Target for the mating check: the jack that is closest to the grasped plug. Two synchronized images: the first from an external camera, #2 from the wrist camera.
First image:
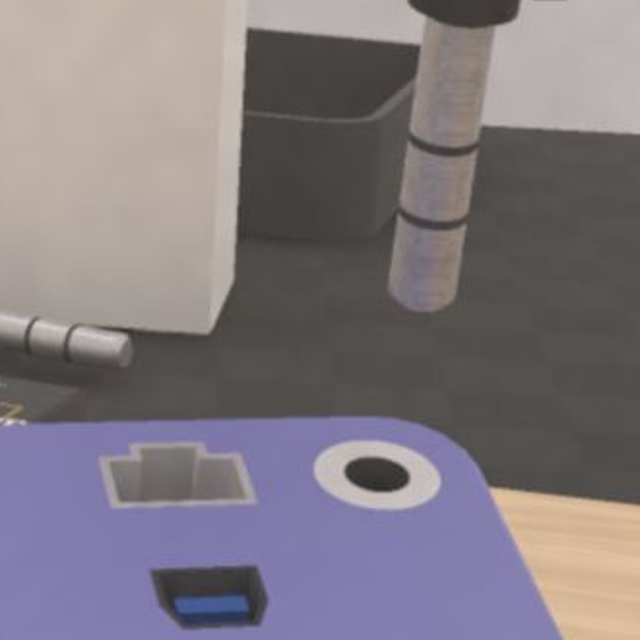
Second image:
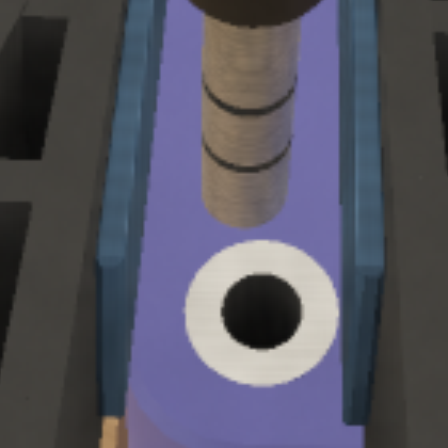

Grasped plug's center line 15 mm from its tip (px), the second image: [249, 87]
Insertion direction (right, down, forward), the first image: [-0.12, 0.89, 0.45]
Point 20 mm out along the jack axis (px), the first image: [402, 295]
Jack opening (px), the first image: [377, 474]

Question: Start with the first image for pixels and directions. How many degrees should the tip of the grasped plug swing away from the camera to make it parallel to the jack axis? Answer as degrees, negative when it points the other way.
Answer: 0.0
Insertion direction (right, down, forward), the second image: [-0.06, 0.66, 0.75]
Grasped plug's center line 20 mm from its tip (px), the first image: [448, 107]
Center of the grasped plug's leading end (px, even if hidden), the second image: [244, 194]
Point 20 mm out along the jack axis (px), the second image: [269, 191]
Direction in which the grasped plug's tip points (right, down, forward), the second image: [-0.06, 0.66, 0.75]

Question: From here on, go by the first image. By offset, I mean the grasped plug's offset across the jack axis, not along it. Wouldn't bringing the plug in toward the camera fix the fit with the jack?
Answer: Yes

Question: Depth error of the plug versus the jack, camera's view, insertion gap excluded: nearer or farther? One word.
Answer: farther
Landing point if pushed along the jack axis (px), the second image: [238, 311]
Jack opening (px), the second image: [261, 311]
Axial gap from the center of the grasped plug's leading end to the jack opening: 19 mm

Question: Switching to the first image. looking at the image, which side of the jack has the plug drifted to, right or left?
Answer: right

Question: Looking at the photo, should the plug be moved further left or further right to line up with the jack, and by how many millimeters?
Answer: Further left, 2 mm
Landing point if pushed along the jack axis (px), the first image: [395, 474]
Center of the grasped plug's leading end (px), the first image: [420, 300]
